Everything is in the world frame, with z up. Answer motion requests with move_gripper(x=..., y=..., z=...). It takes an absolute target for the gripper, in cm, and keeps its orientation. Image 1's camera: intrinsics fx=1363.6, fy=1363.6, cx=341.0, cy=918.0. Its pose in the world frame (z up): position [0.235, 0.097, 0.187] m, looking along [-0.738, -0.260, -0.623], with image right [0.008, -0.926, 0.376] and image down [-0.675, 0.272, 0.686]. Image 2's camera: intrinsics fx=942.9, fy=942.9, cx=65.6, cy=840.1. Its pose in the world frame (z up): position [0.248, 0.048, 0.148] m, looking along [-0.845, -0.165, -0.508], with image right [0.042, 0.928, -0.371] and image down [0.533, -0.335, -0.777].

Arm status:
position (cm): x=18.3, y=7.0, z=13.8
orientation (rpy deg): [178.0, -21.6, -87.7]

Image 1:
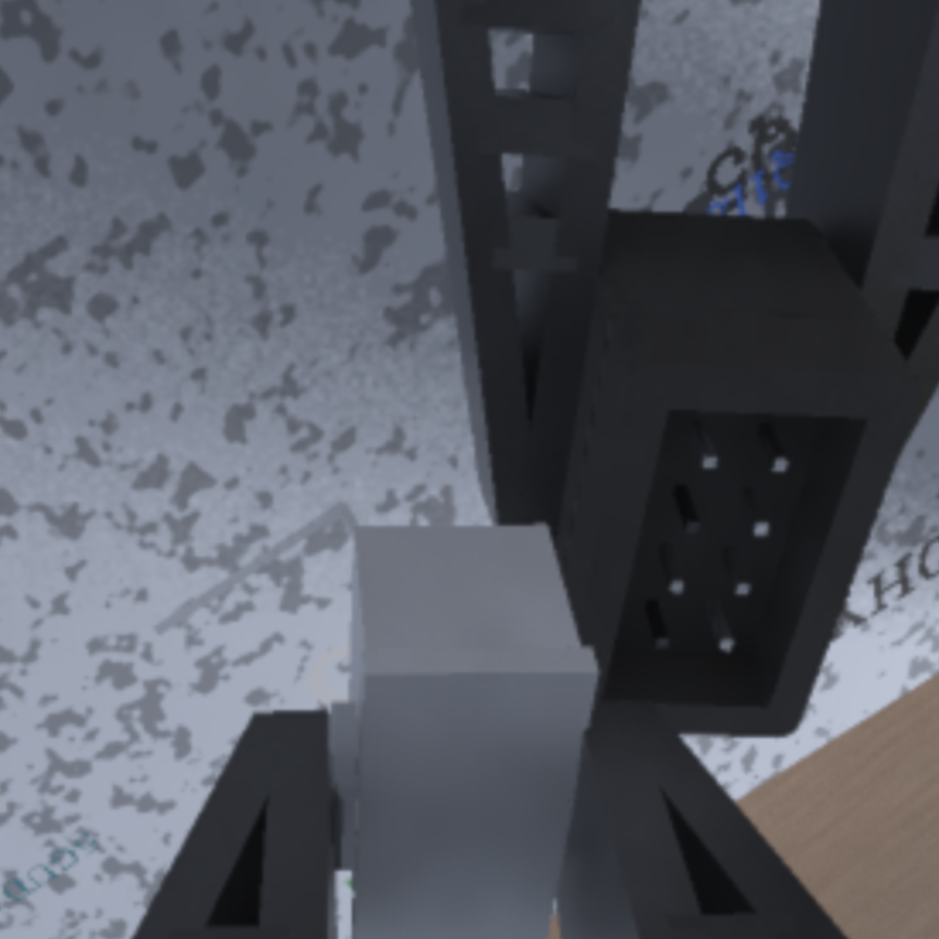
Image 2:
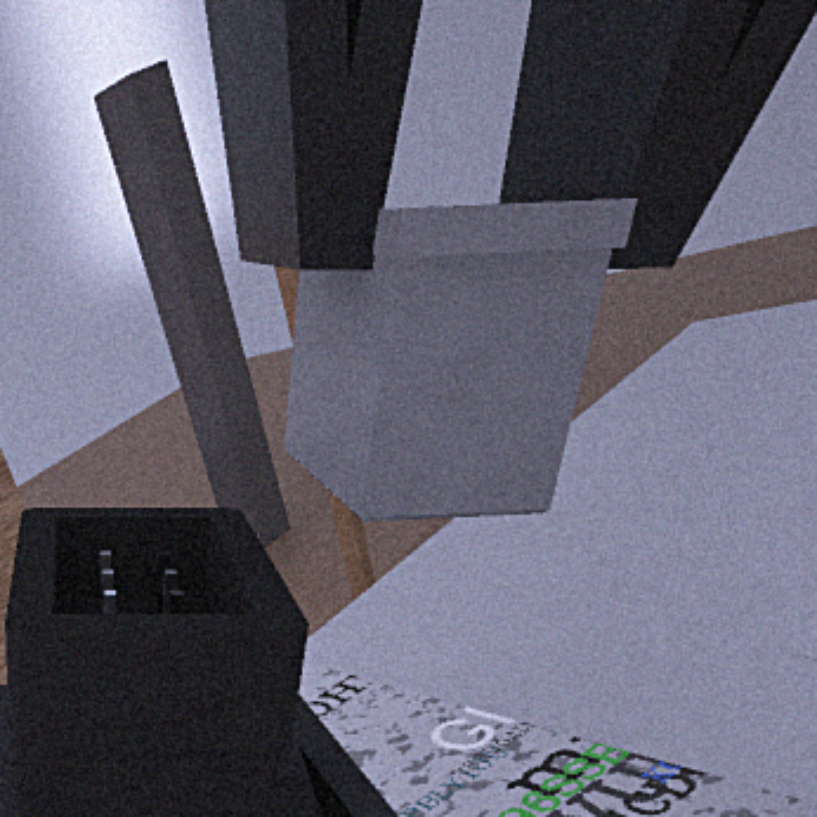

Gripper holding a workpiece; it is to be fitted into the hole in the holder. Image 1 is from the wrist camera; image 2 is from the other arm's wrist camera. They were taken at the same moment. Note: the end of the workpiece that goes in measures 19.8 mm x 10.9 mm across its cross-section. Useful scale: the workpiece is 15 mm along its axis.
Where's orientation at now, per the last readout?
[178.0, -21.6, -87.7]
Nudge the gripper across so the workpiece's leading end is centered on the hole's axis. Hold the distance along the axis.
move_gripper(x=18.7, y=5.4, z=14.4)
